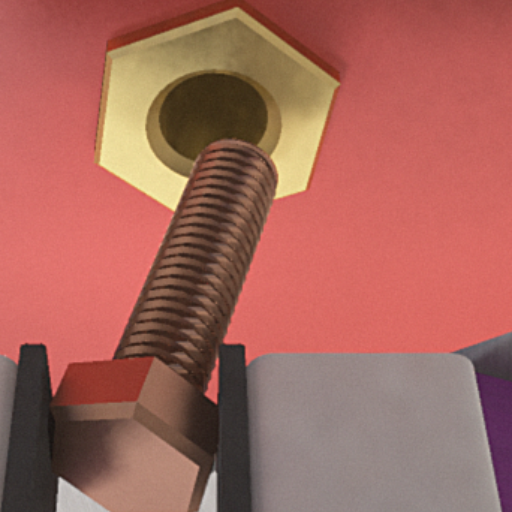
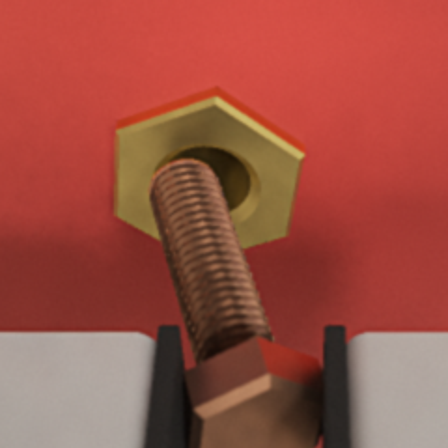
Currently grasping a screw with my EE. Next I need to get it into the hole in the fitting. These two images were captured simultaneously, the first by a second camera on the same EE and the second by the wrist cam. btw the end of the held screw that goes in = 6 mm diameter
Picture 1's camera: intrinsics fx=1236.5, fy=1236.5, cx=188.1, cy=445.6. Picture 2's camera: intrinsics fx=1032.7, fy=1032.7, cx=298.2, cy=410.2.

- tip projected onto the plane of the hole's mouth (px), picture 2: [184, 170]
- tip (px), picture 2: [182, 187]
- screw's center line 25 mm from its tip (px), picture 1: [131, 447]
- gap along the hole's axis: 2.2 mm
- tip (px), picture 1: [237, 172]
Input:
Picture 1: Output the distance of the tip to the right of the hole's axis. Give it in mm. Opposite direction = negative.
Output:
1.6
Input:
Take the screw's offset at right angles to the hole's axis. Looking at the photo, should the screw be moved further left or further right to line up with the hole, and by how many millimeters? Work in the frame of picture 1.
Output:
Further left, 1.6 mm
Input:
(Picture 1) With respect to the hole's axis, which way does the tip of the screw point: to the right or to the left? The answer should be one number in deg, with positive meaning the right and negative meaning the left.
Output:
15.3
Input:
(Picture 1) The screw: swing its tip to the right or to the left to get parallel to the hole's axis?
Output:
left
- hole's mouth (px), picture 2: [206, 188]
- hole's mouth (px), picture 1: [213, 128]
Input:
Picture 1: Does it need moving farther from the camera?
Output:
No.
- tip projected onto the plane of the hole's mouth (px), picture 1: [237, 151]
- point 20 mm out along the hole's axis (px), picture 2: [191, 366]
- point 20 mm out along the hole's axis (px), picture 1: [217, 340]
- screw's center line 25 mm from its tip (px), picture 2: [255, 416]
